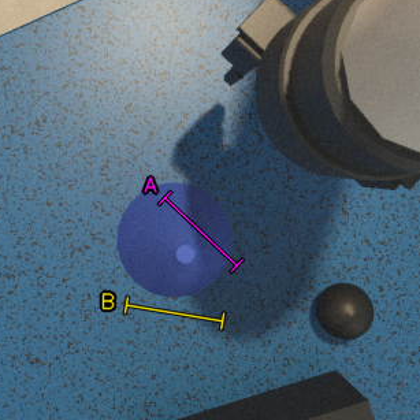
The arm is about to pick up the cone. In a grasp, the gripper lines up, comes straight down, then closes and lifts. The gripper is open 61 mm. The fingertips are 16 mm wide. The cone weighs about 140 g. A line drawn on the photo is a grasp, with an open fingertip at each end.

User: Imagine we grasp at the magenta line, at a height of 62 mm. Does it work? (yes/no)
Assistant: no
